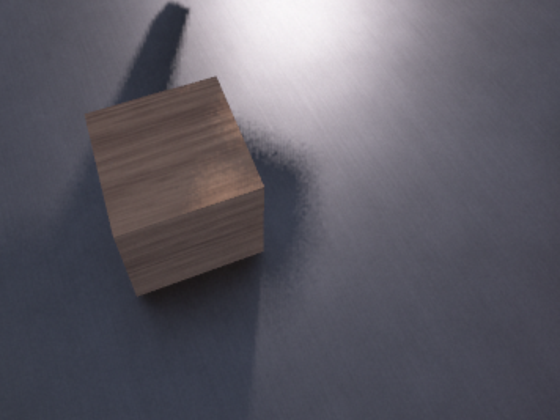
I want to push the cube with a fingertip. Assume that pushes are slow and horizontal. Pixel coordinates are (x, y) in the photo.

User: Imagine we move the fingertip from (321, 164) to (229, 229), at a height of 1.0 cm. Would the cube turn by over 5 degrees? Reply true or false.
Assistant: true
